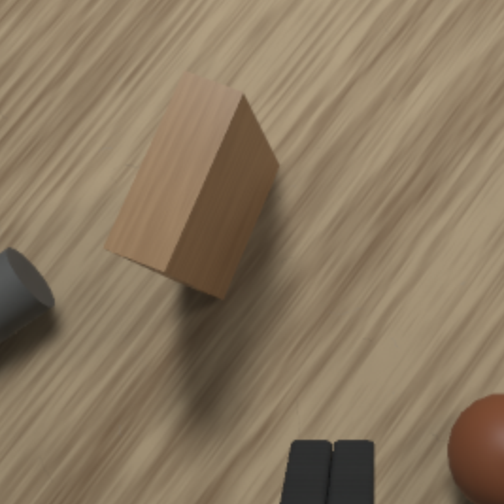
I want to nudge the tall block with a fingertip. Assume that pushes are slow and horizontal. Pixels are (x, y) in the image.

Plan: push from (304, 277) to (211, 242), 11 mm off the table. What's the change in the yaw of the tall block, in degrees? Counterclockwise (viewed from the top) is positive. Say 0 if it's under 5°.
-30

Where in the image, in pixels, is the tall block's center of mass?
(206, 199)

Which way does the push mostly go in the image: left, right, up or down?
left
